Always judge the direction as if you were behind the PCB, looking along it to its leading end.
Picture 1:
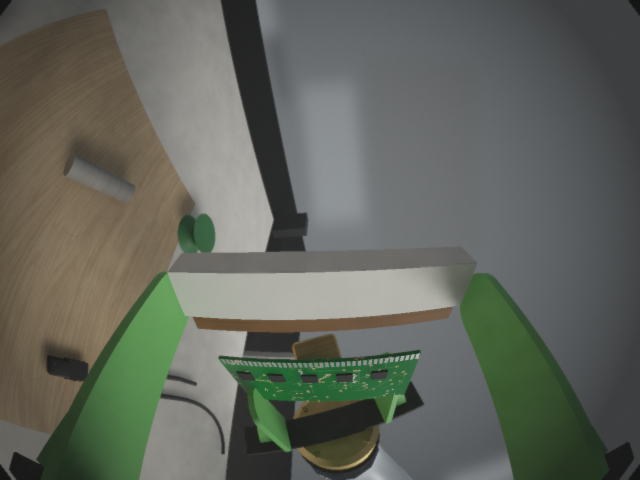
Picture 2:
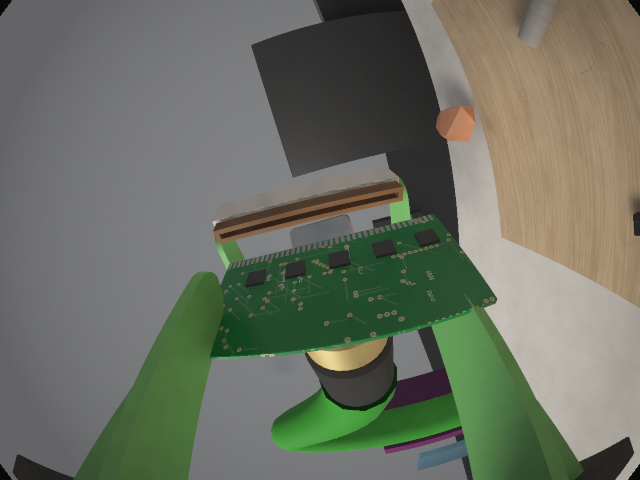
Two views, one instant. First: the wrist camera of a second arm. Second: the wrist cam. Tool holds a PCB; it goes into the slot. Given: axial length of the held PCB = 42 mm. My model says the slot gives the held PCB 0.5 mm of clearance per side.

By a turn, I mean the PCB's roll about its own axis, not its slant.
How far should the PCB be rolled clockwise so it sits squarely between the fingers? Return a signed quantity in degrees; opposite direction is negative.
16.3
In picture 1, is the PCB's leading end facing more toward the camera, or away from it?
Toward
